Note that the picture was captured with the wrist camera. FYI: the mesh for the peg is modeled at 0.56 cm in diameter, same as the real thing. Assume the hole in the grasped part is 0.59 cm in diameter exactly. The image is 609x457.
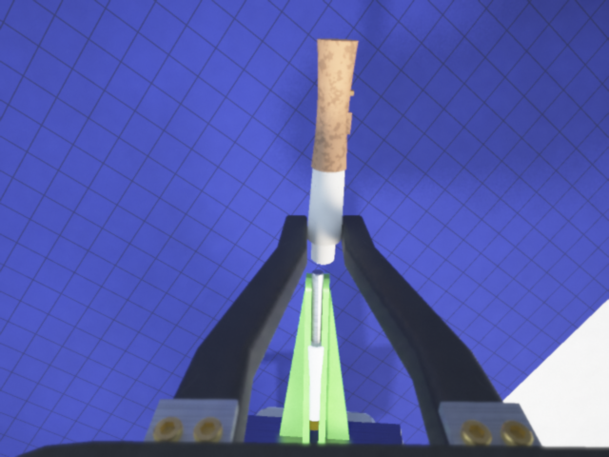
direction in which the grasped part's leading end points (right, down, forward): [-0.04, 0.88, 0.48]
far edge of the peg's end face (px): (317, 268)
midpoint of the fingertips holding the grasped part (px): (323, 226)
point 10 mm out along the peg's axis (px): (318, 253)
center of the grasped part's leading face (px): (322, 258)

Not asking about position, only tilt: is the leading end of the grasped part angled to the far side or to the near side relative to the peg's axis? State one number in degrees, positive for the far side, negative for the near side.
1

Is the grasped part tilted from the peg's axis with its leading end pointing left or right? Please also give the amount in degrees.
left, 2°

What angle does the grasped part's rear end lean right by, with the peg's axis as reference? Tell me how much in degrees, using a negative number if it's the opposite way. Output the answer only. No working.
2
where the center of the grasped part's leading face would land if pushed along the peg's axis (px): (321, 277)
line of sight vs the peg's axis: 57°
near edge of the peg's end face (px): (317, 275)
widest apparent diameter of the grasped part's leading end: 23 px
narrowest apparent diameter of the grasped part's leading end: 12 px

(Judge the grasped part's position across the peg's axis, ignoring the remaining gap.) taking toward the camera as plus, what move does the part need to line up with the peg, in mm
-4.3 mm

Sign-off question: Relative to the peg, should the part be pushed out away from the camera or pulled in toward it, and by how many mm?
Out away from the camera, 4.3 mm
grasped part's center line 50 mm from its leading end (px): (329, 150)
